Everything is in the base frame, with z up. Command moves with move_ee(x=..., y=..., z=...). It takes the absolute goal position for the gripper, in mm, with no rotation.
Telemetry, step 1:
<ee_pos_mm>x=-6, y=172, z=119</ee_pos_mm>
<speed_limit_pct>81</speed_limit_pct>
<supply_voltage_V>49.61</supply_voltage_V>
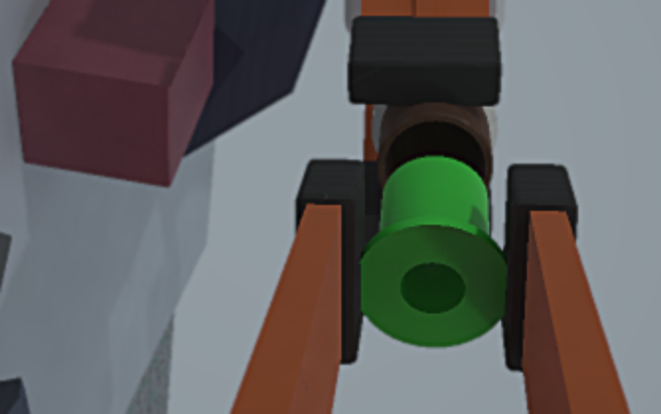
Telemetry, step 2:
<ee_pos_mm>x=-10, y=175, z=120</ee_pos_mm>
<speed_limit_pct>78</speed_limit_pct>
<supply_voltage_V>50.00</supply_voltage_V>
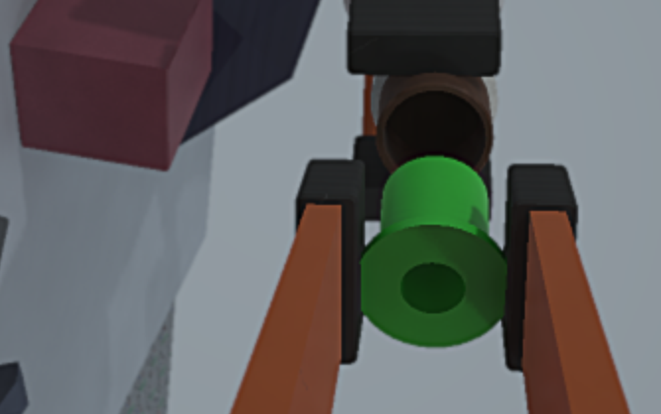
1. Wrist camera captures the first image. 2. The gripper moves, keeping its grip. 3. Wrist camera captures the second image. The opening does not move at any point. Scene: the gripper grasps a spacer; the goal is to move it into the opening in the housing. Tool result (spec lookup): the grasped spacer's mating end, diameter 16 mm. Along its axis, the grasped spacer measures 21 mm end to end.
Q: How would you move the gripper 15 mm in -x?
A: move_ee(x=-25, y=175, z=120)
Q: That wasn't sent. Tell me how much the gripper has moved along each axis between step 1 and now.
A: x=-4, y=3, z=1
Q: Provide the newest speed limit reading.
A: 78%
